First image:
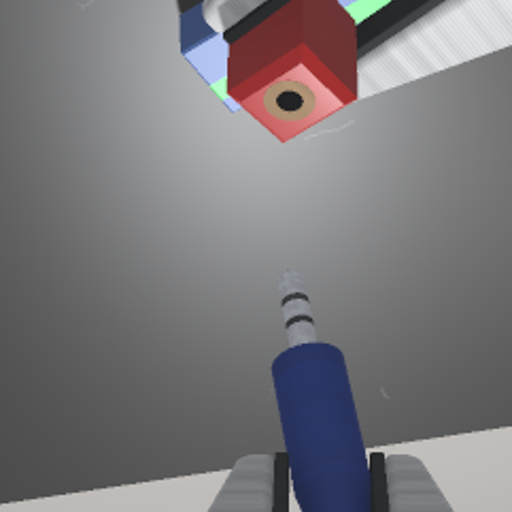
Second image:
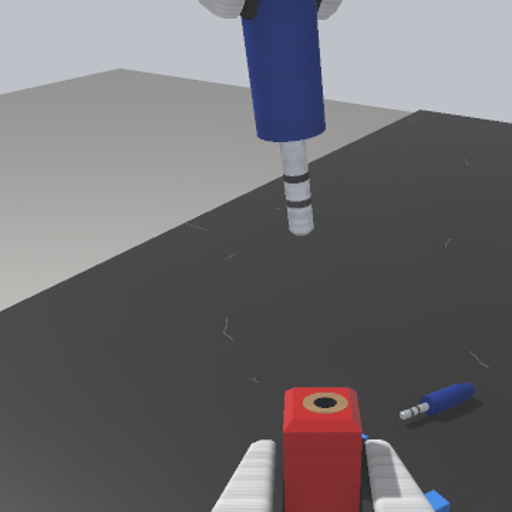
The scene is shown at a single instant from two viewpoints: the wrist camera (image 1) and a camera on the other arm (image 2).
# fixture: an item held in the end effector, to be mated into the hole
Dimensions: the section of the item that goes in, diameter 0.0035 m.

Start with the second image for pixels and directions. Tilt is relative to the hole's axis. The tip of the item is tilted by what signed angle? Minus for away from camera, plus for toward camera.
-8°
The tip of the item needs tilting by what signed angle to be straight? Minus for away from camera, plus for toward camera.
+8°
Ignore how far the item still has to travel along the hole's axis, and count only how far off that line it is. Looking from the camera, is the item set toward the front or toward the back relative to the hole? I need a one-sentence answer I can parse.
It is set toward the back.
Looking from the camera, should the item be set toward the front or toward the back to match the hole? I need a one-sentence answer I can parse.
It should be set toward the front.
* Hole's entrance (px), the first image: (289, 101)
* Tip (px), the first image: (289, 275)
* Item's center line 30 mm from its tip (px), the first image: (330, 477)
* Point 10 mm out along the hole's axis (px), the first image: (289, 155)
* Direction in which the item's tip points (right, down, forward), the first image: [-0.19, -0.86, 0.47]
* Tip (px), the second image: (302, 232)
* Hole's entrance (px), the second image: (325, 402)
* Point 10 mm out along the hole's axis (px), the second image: (325, 345)
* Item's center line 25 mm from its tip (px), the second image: (281, 38)
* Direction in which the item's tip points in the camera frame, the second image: [0.08, 0.78, 0.62]
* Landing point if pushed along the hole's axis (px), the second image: (303, 395)
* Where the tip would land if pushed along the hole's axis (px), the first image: (291, 125)
